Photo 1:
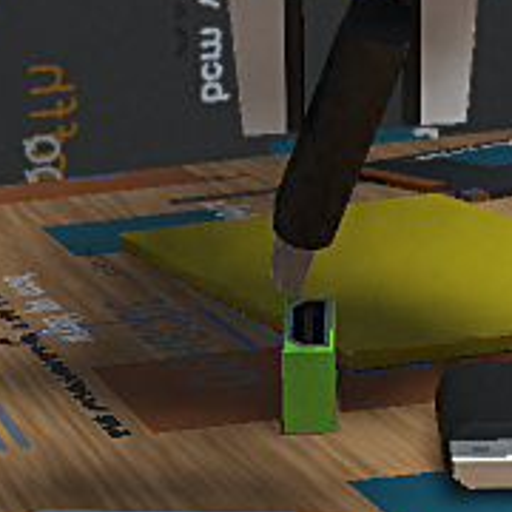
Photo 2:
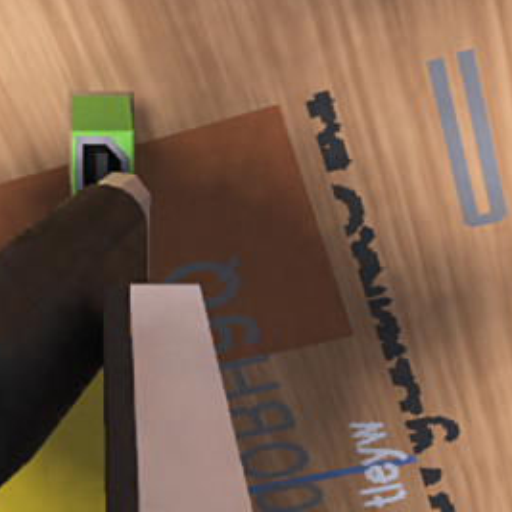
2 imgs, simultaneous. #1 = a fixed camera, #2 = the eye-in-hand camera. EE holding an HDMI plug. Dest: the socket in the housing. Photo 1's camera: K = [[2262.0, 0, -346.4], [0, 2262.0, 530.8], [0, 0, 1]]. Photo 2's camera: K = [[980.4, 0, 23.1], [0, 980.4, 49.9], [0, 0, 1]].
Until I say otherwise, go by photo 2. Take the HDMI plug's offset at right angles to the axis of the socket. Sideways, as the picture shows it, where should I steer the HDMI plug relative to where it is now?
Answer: Further left
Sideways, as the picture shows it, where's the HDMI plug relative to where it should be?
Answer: Too far right
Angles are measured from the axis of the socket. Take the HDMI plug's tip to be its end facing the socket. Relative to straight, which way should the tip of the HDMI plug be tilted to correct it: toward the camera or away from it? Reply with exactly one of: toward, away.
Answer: toward
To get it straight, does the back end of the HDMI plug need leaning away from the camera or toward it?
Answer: Away from the camera
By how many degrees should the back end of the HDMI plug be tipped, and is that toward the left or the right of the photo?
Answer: 18.4°, toward the right.
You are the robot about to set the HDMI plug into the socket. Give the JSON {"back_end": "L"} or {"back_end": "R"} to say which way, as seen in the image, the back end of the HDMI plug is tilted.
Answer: {"back_end": "L"}
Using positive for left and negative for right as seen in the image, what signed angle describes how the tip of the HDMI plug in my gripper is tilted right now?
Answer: -18.4°
